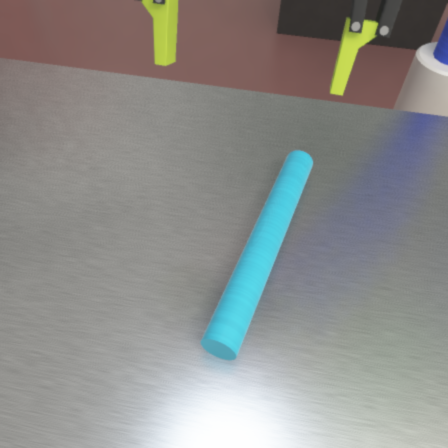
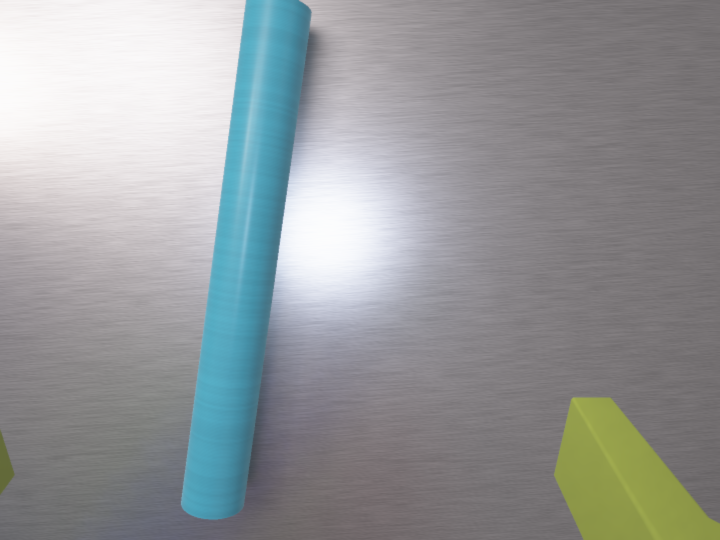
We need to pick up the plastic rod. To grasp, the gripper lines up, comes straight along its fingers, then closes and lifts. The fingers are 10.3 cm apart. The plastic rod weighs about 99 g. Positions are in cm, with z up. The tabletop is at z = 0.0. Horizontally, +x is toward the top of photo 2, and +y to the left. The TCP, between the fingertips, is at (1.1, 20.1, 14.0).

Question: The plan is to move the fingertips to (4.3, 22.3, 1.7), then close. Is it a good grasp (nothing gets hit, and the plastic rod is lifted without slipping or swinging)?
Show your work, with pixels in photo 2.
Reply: Open fingertips: (135, 241) and (391, 245)
Their height above the table: 1.7 cm
Way in: clear.
The fingers overlap it by 1.3 cm from their tips.
Width at the pads: 2.6 cm
Once gripped, the pads press on it about 15° from head-on.
Weight: about 99 g
Center of mass: (244, 263)
The pads can hold that.
Answer: Yes.
